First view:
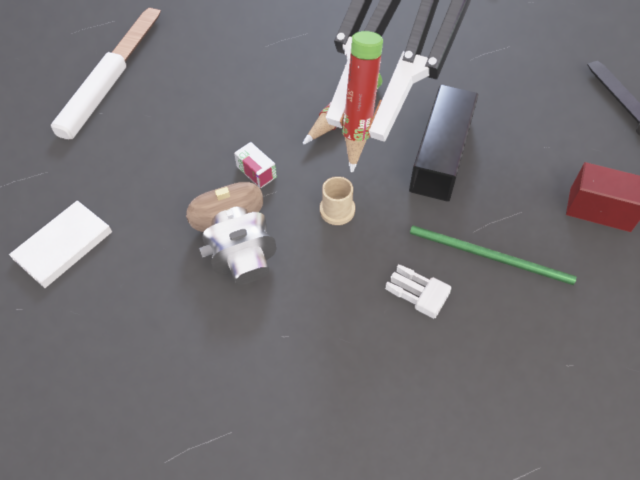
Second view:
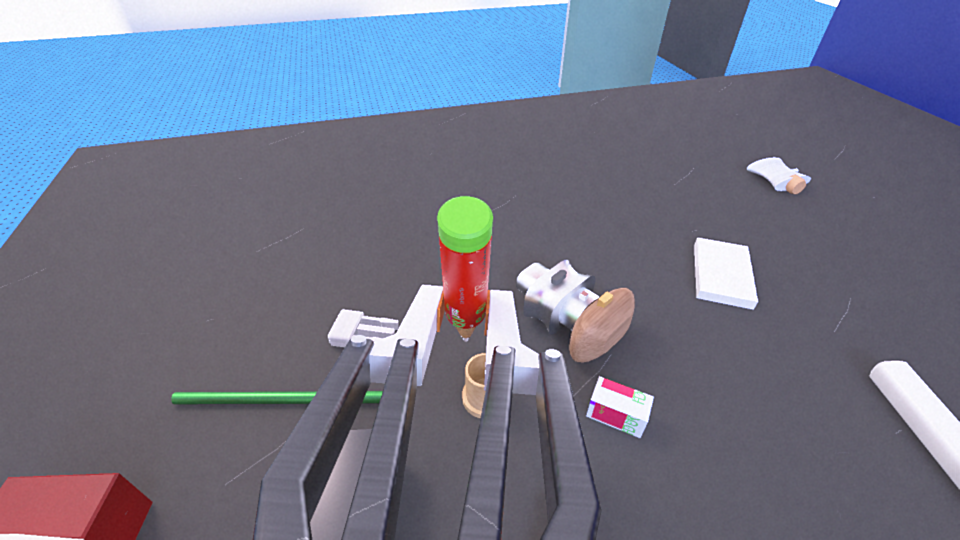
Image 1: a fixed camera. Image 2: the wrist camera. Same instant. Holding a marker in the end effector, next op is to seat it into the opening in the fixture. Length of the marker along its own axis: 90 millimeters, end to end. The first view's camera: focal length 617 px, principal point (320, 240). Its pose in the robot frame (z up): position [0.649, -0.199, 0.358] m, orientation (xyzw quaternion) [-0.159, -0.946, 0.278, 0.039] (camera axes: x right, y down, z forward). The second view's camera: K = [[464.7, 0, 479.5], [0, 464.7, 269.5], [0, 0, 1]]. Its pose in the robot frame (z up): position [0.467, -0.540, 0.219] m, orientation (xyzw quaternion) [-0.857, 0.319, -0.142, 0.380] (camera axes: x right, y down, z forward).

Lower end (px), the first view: (351, 171)
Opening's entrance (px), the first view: (337, 188)
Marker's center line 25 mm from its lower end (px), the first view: (355, 138)
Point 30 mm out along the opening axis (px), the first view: (338, 159)
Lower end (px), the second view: (465, 339)
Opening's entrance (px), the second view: (485, 369)
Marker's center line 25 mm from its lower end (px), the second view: (465, 314)
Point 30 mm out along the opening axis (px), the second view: (486, 330)
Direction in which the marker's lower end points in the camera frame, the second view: [-0.02, 0.55, 0.83]
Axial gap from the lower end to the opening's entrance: 2.30 cm
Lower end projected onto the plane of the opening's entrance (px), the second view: (466, 369)
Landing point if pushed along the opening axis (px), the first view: (350, 192)

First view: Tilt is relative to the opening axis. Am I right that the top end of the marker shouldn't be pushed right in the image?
Yes

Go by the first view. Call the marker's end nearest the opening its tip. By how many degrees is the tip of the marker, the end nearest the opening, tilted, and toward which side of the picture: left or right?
4° to the left

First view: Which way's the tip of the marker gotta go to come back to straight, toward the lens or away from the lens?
Away

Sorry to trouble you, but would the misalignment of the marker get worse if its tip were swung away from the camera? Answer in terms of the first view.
No

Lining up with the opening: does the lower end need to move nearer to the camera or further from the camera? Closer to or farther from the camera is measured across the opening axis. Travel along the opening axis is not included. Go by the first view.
Further

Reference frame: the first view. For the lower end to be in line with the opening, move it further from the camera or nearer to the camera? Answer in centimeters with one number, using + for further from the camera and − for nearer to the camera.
0.33

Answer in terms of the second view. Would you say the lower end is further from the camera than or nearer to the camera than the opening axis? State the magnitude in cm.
0.02 cm further
